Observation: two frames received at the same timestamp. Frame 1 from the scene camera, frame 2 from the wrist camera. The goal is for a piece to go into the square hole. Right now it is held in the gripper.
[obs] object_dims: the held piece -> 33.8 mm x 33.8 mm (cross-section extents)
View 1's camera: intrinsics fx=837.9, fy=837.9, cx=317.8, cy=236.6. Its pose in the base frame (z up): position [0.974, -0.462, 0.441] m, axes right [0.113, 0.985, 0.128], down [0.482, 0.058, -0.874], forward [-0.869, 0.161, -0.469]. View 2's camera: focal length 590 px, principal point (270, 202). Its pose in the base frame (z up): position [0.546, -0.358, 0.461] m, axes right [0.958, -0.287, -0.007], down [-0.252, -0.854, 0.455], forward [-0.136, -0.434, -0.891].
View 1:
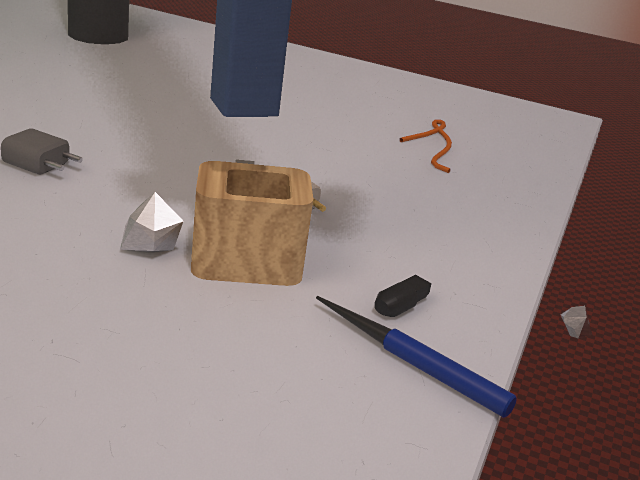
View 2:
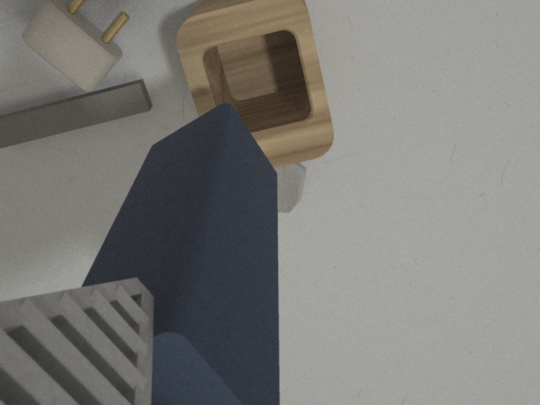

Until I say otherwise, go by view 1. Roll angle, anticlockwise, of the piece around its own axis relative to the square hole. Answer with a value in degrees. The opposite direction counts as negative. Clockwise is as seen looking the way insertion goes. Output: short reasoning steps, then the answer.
Across its tip, its midline runs from (216, 106) to (271, 106)
Matched to the square hole, that would run from (215, 103) to (272, 109)
So it's rolled about 17° anticlockwise
Answer: 17
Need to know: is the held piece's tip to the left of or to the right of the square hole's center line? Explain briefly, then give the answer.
Tip at (244, 106), square hole at (258, 182)
Gap along the axis ≈ 40.2 mm
Pushed straight in, it lands at (238, 168)
Its miss has a component of 21.5 px to the left
Scale that way ≈ 1.66 px/mm
Offset = 21.5 / 1.66 = 13.0 mm
Answer: Left
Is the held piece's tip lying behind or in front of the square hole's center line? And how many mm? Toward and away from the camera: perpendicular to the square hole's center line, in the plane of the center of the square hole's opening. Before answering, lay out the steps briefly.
View 1: tip at (244, 106), square hole at (258, 182)
View 2: tip at (214, 163), square hole at (257, 86)
Let g be the gap along the axis, d the offset away from view 1's camera, and s the offset to the right in view 1
s ≈ -12.9 mm
In view 1 it looks 43.7 mm out along the axis: 0.91 g + 0.42 d + 0.01 s = 43.7
In view 2 it looks -12.7 mm across the axis (right is positive): -0.95 d - 0.3 s = -12.7
Solving: g = 40.1 mm, d = 17.4 mm
Answer: Behind, 17.4 mm
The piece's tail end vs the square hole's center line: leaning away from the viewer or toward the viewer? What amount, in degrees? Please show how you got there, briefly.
If it were straight, the piece would be seen about 70° from end-on
It's seen about 70° from end-on
Its tail end leans 70 - 70 = 0°
Answer: 0 degrees
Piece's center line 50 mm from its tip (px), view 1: (252, 22)
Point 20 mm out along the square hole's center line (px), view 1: (261, 151)
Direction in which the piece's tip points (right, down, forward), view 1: [-0.13, 0.87, 0.47]
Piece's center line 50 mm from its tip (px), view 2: (197, 236)
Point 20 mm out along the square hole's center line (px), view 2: (256, 101)
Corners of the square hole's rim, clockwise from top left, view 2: (198, 51), (293, 27), (313, 119), (225, 139)
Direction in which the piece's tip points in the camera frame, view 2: [0.01, -0.45, 0.89]
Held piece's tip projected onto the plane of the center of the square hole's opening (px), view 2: (223, 124)
